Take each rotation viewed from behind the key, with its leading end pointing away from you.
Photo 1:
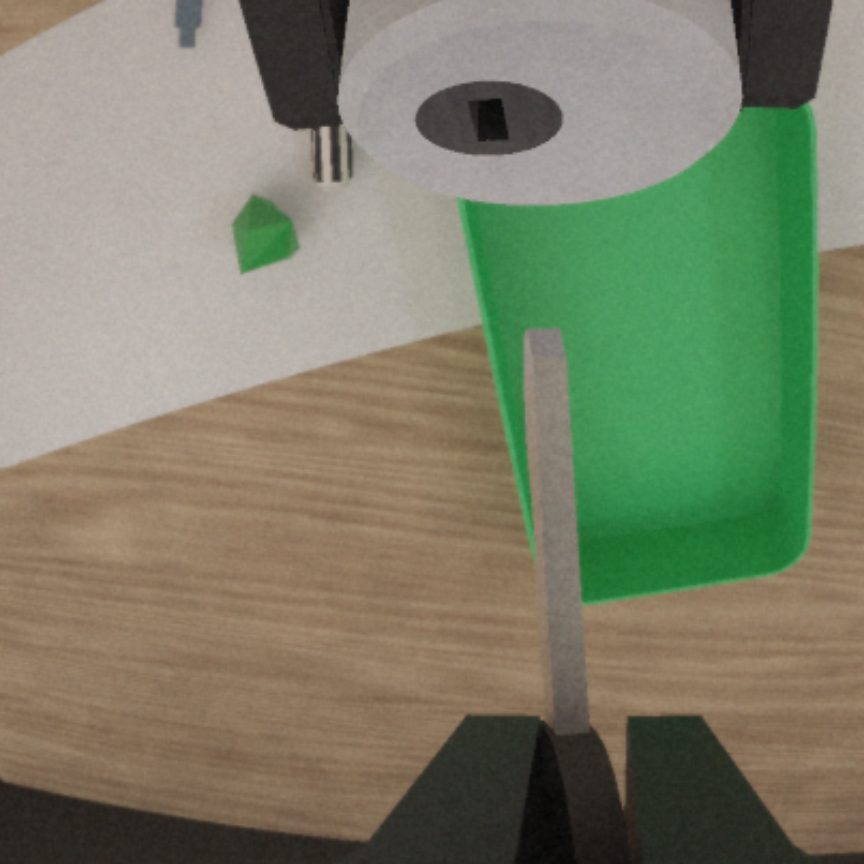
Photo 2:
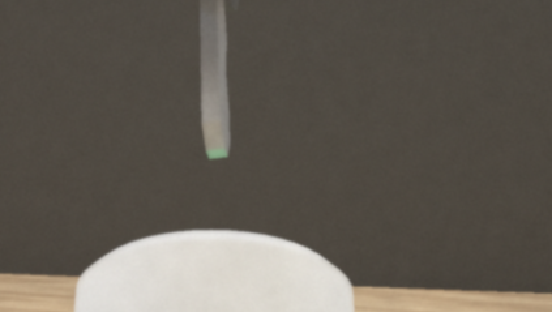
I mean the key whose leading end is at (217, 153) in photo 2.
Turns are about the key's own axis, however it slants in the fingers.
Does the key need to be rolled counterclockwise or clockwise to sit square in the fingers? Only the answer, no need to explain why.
counterclockwise
